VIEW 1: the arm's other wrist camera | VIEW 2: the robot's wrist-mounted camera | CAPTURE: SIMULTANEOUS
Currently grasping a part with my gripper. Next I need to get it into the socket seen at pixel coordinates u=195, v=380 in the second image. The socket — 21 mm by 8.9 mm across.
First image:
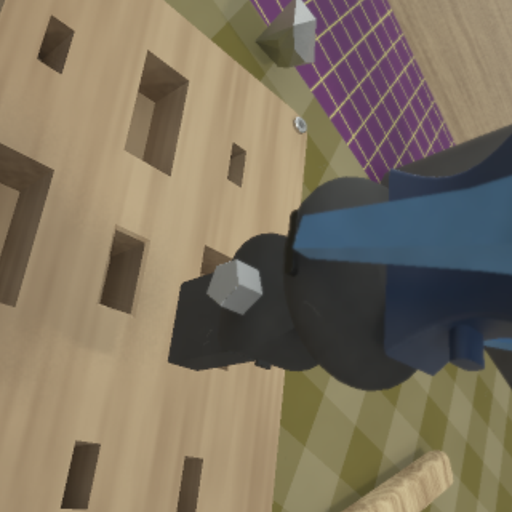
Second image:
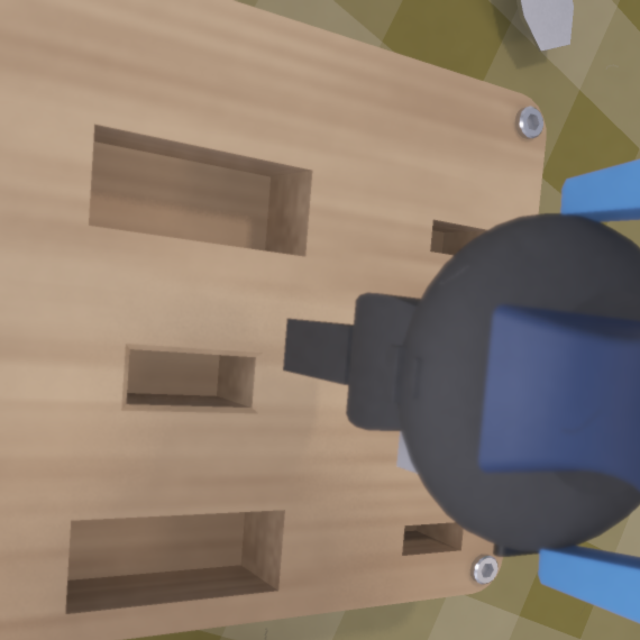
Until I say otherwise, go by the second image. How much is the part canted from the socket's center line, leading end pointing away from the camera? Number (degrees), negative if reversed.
0.0
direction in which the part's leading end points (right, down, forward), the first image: [-0.80, 0.18, 0.57]
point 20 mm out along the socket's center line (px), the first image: [172, 253]
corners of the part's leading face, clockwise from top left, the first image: [180, 285], [205, 295], [194, 369], [167, 361]
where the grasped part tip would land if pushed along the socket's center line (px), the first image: [140, 338]
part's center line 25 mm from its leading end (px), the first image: [260, 309]
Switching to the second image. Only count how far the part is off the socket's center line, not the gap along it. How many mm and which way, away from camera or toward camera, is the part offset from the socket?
15 mm away from the camera.
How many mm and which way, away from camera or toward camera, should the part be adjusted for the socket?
15 mm toward the camera.
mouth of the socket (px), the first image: [125, 271]
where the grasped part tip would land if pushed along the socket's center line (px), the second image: [290, 339]
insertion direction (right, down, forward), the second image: [-0.63, -0.13, 0.76]
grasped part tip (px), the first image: [187, 327]
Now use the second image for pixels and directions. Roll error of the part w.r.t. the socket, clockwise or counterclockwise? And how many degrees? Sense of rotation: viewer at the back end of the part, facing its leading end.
0.0°
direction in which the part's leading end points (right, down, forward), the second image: [-0.63, -0.13, 0.76]
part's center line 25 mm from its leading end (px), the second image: [424, 362]
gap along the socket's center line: 19 mm
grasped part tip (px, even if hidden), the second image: [341, 348]
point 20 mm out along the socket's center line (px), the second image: [241, 394]
